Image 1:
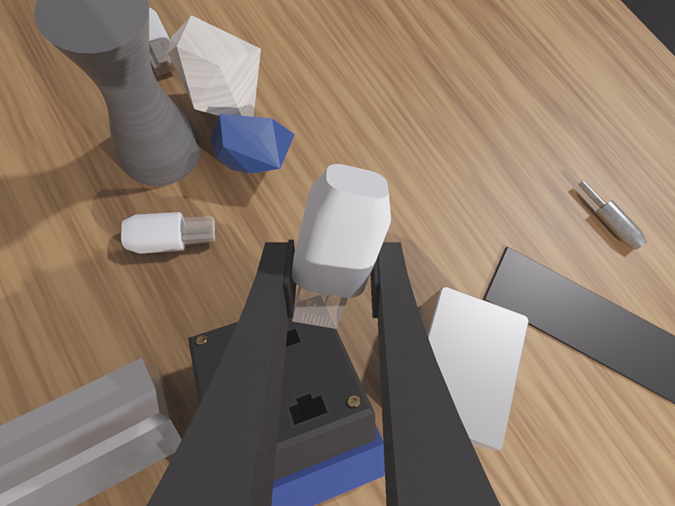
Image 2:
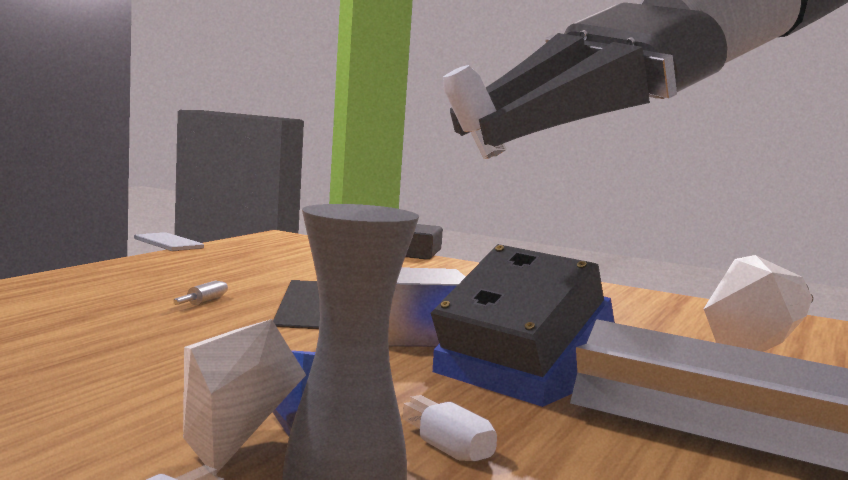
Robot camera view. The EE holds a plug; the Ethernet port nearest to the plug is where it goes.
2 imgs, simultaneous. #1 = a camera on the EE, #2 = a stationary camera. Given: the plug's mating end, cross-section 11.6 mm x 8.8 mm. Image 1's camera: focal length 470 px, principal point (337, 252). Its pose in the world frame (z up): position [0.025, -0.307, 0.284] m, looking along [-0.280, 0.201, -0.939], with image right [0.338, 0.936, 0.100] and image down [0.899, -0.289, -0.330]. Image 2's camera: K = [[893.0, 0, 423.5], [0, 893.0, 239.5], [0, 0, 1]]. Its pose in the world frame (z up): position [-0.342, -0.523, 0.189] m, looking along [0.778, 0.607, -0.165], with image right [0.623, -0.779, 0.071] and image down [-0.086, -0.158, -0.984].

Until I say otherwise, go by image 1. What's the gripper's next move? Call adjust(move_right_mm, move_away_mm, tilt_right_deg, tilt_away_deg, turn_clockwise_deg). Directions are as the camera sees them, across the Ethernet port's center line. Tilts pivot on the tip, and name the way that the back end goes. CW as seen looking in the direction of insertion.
adjust(-7.6, 4.4, -18, 0, -21)
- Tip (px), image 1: (315, 316)
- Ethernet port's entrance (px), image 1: (308, 409)
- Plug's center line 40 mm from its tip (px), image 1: (355, 188)
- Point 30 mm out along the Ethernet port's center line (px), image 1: (296, 361)
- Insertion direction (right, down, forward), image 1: [0.07, 0.72, 0.69]
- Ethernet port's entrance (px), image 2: (522, 258)
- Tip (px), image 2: (495, 153)
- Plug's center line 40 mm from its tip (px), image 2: (457, 75)
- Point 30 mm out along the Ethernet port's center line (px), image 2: (511, 206)
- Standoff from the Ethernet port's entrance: 54.7 mm
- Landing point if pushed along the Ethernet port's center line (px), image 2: (516, 250)
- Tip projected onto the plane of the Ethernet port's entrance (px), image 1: (331, 416)
